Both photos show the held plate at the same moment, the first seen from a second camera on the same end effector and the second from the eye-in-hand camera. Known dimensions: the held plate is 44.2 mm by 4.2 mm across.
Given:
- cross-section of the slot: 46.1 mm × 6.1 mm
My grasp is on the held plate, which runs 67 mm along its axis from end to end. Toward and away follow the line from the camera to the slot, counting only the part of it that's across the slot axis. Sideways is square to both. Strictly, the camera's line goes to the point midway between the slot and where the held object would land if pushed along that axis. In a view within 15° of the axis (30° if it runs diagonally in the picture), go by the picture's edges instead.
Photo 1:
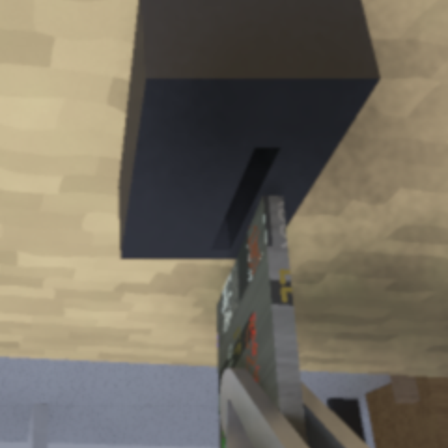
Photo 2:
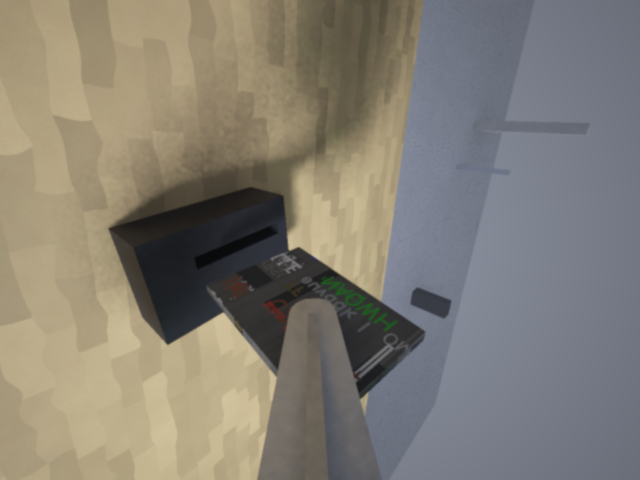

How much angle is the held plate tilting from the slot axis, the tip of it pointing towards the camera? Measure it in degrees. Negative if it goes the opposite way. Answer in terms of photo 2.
-1

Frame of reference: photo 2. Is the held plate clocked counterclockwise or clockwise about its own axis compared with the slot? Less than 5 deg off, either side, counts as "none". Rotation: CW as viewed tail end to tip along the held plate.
none

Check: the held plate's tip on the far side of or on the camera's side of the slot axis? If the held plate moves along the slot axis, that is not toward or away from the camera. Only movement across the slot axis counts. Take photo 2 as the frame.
Camera's side

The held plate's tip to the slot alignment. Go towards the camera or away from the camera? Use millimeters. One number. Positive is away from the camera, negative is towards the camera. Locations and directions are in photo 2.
2

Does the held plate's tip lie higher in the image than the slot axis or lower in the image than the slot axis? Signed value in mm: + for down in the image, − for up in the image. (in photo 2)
6

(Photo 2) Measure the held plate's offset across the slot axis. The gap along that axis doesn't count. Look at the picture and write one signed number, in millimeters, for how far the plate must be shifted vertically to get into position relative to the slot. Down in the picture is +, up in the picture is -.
-6 mm

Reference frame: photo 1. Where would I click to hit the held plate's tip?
(244, 258)

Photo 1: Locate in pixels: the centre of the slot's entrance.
(240, 205)

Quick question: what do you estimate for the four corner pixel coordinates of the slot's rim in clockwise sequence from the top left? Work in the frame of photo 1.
(254, 147), (280, 147), (230, 249), (210, 249)

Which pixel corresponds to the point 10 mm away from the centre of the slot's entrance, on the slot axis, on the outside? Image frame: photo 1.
(244, 237)

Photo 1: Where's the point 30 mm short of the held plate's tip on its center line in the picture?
(250, 365)

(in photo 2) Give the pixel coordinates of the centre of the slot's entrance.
(241, 244)

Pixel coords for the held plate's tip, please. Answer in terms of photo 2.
(257, 267)

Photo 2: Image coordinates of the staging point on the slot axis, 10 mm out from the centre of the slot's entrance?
(254, 250)

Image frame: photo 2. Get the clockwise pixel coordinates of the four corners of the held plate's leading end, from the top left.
(206, 284), (298, 246), (298, 254), (207, 293)

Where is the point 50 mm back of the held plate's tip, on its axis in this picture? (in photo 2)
(339, 339)

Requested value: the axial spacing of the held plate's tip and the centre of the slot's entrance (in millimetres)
20 mm

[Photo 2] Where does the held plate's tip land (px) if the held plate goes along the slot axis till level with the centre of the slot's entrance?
(231, 253)

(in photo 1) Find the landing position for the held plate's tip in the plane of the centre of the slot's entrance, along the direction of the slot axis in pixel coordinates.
(236, 192)
